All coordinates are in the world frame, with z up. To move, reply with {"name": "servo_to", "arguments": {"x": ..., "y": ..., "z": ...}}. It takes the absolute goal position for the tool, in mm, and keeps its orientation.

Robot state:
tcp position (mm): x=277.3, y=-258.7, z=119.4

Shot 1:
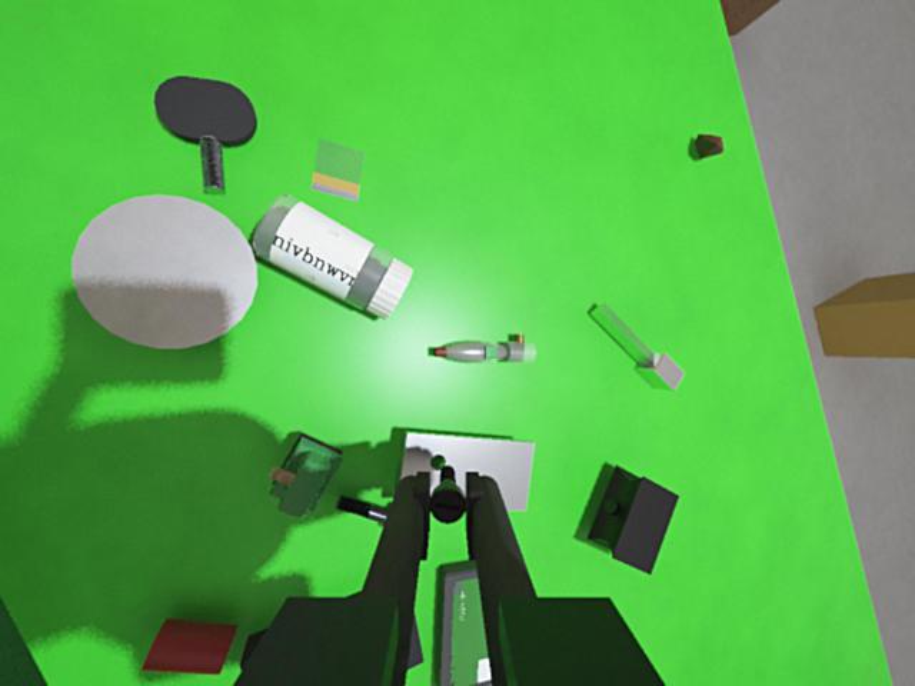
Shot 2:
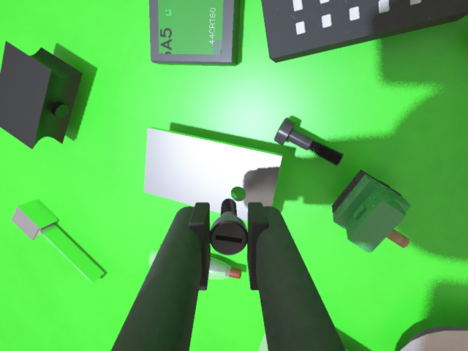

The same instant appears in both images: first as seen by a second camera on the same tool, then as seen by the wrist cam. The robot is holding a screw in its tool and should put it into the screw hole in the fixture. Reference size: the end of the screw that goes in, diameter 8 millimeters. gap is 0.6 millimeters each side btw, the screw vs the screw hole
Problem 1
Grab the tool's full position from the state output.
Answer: x=277.3, y=-258.7, z=119.4
